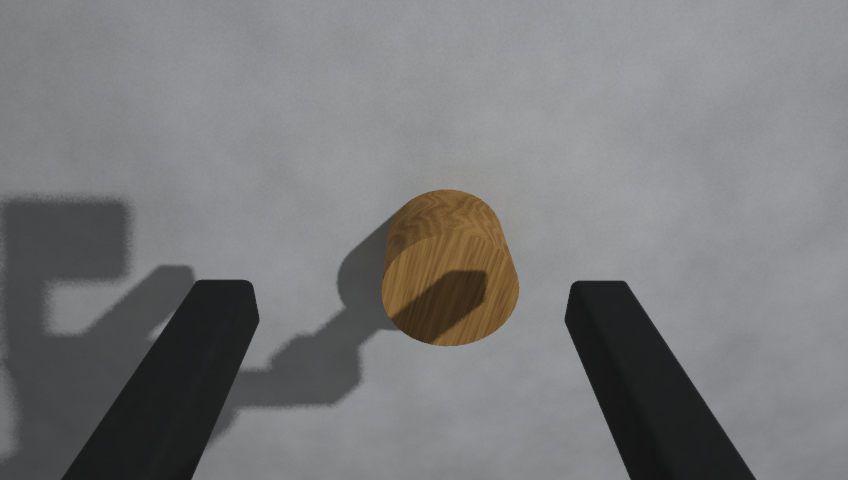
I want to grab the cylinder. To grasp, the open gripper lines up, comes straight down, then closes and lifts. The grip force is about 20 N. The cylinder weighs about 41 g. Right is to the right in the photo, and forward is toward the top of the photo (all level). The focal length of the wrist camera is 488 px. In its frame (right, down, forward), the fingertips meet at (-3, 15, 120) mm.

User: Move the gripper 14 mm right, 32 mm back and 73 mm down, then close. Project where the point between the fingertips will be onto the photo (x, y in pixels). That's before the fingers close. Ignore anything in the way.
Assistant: (449, 257)

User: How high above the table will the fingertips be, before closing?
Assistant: 9 mm

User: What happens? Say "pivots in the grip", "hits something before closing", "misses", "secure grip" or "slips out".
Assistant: secure grip

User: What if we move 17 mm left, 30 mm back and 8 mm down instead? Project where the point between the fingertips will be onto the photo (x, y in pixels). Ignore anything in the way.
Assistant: (354, 370)

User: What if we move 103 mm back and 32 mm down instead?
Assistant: (416, 458)

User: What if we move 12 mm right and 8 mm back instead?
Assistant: (462, 327)

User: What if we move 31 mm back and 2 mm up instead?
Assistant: (414, 398)

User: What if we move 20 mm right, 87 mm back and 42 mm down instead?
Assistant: (464, 412)

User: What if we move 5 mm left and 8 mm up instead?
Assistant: (389, 325)

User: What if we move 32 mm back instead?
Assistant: (414, 396)
